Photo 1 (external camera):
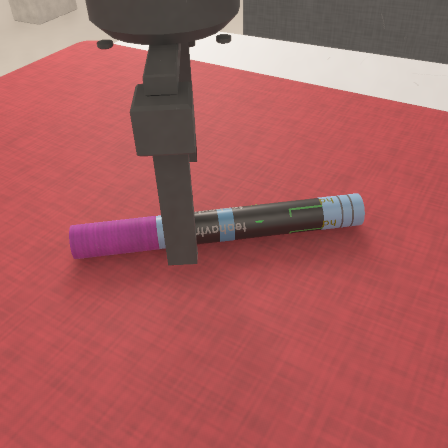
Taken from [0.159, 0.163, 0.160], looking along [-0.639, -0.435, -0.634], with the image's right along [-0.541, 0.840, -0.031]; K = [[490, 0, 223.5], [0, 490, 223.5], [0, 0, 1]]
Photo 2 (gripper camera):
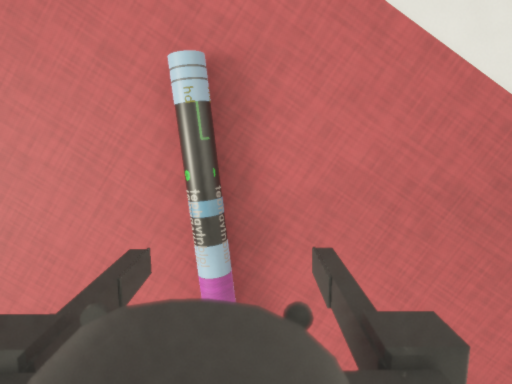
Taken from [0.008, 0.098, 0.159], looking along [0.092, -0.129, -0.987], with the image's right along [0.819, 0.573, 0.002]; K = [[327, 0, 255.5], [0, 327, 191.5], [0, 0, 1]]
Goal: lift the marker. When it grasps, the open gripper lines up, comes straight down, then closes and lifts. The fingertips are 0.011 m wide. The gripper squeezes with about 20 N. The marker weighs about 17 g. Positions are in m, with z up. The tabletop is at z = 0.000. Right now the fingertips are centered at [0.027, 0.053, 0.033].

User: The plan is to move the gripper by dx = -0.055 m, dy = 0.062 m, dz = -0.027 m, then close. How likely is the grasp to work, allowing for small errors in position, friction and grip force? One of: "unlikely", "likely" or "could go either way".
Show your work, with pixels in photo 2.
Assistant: Open fingertips: [139, 63] and [285, 62]
Their height above the table: 0.005 m
Way in: clear.
The fingers overlap it by 0.011 m from their tips.
Width at the pads: 0.015 m
Once gripped, the pads press on it head-on.
Weight: about 17 g
Center of mass: [207, 212], 0.068 m horizontally from the middle of where it's gripped
The pads can hold that.
Answer: likely
